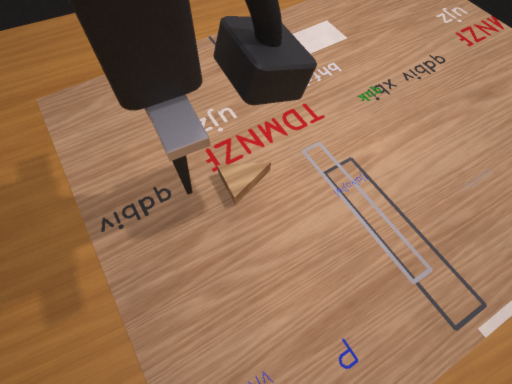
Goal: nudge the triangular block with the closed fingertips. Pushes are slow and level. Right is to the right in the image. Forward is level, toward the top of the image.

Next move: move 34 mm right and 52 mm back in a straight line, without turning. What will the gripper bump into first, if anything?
Nothing
